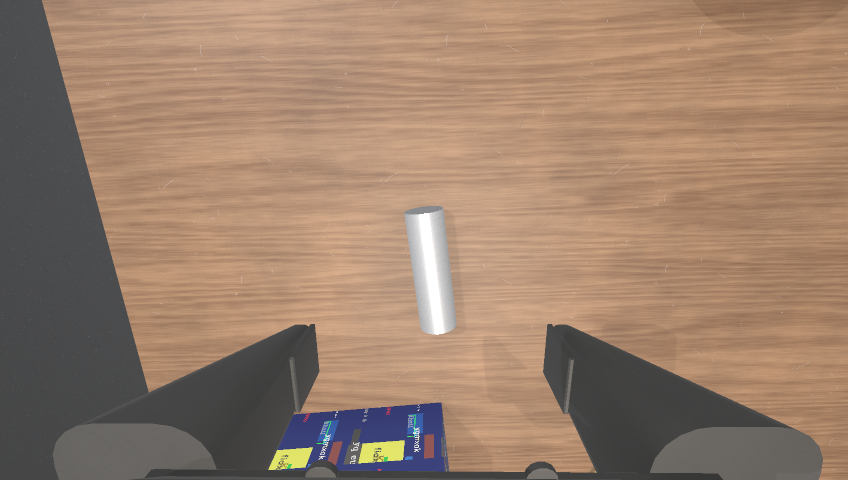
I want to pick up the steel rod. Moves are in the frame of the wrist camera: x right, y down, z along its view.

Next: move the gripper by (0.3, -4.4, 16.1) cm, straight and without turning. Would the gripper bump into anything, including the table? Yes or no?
Yes

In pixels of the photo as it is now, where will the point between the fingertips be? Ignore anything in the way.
(430, 227)

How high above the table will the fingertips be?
-0.6 cm

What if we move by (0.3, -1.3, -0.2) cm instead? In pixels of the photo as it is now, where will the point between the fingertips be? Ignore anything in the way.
(439, 306)

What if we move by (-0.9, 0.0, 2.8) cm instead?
(405, 326)

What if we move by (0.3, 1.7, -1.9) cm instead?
(441, 431)

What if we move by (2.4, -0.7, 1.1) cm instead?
(497, 316)
